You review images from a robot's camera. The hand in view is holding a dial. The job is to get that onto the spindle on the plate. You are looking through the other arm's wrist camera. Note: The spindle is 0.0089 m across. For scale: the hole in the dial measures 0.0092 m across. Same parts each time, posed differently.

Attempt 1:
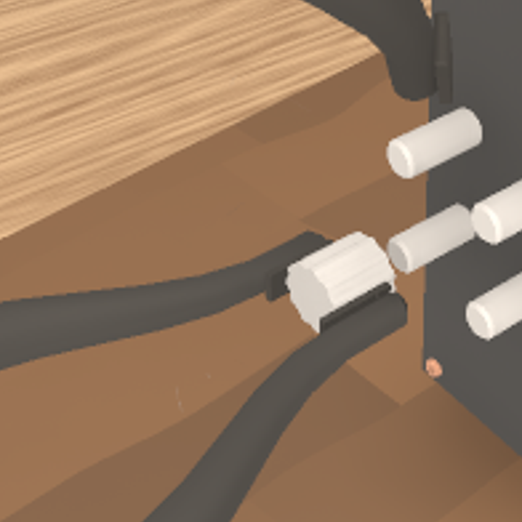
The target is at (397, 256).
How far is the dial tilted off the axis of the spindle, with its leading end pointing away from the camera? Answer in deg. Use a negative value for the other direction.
3.8
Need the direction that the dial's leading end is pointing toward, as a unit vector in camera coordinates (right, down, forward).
[0.72, -0.42, 0.56]

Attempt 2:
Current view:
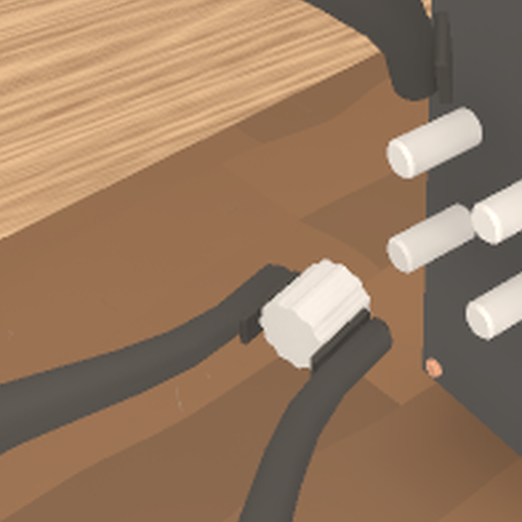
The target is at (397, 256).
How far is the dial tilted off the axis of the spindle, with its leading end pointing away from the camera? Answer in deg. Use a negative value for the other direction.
10.8
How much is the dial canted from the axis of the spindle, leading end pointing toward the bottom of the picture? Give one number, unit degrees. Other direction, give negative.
-11.5
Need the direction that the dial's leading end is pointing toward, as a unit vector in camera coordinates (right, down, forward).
[0.55, -0.54, 0.64]

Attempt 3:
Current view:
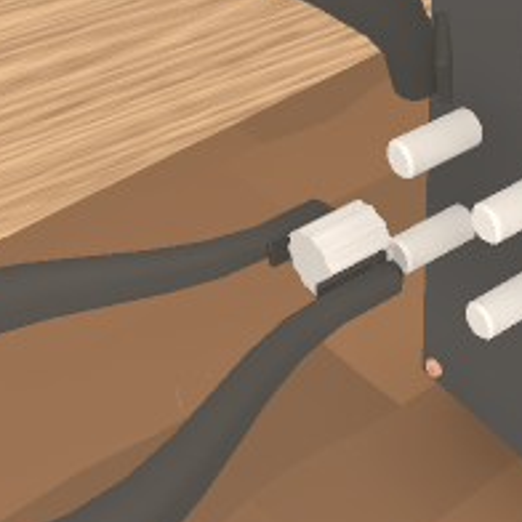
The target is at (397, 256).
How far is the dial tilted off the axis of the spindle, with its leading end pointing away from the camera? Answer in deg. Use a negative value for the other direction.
0.0
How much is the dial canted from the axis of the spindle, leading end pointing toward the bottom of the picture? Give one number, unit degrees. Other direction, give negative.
0.0
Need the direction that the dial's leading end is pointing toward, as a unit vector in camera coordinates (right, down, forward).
[0.76, -0.42, 0.50]

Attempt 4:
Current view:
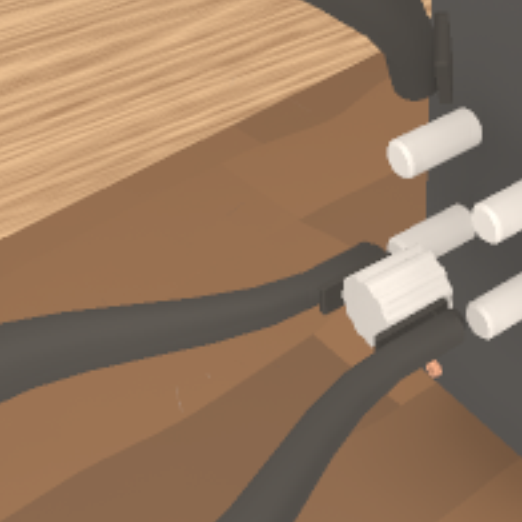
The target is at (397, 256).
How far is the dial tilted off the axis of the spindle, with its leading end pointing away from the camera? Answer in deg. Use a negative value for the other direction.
-1.1
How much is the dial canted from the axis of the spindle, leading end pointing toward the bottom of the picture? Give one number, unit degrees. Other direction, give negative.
1.4
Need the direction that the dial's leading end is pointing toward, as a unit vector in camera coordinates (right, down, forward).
[0.78, -0.40, 0.49]

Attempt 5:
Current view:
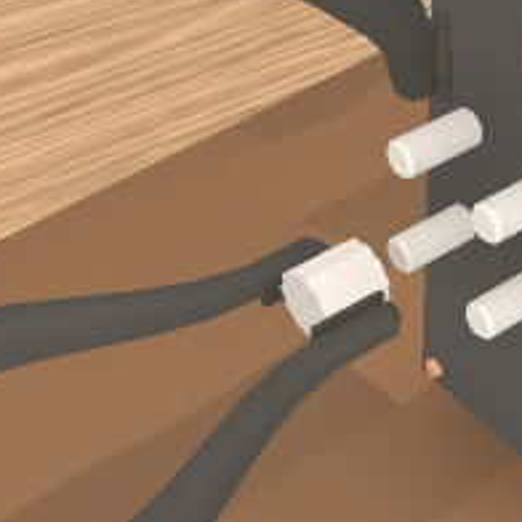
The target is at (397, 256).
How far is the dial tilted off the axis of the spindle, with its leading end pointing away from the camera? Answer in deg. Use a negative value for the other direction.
0.0
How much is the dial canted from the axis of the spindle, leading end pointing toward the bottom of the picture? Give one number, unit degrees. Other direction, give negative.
0.0
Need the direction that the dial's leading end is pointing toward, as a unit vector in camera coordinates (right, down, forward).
[0.76, -0.42, 0.50]

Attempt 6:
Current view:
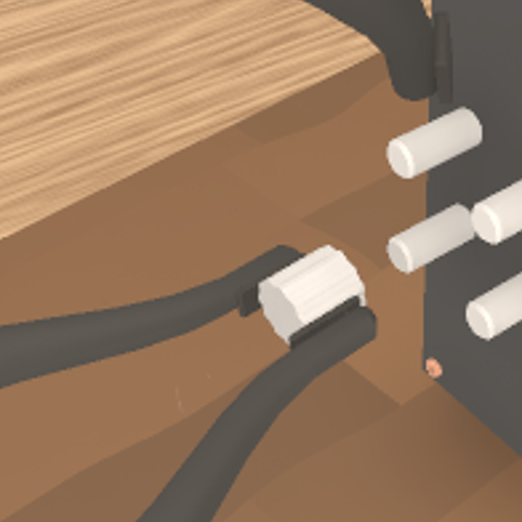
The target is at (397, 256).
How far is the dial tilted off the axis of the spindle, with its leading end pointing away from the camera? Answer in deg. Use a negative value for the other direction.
0.2
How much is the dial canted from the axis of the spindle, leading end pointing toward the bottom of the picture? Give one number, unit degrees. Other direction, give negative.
-3.0
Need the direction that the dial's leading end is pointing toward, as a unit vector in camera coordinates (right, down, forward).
[0.73, -0.46, 0.51]

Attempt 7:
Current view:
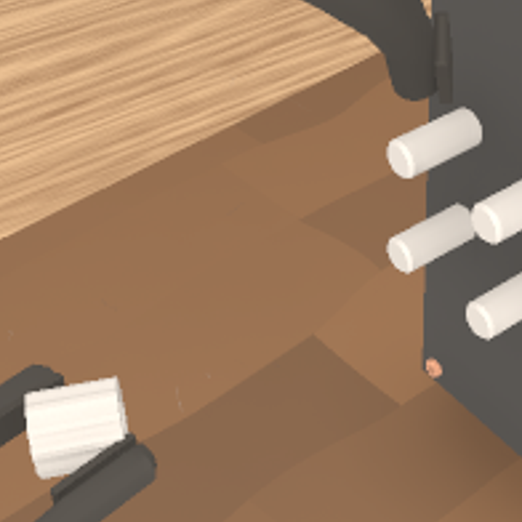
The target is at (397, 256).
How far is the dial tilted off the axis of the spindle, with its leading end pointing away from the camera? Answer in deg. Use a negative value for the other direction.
-17.7
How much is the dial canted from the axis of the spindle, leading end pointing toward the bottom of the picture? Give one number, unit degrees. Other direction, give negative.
18.4
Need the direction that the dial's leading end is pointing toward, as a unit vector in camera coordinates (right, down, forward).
[0.96, -0.16, 0.21]

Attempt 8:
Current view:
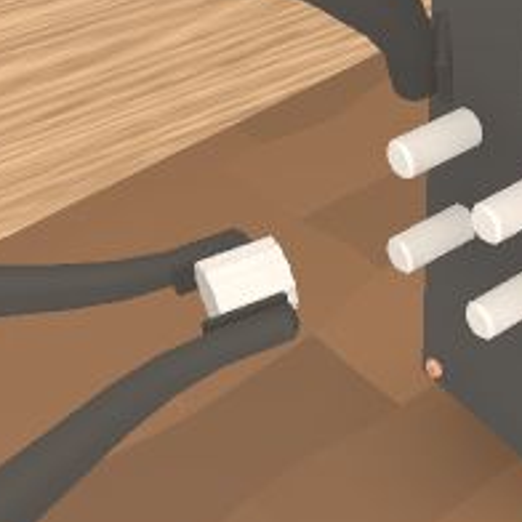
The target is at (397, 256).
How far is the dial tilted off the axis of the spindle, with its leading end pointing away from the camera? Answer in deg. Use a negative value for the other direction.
-9.9
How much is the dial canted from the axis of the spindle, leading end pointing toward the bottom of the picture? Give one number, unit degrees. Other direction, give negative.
6.9
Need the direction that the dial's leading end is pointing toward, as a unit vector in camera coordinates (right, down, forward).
[0.87, -0.34, 0.35]
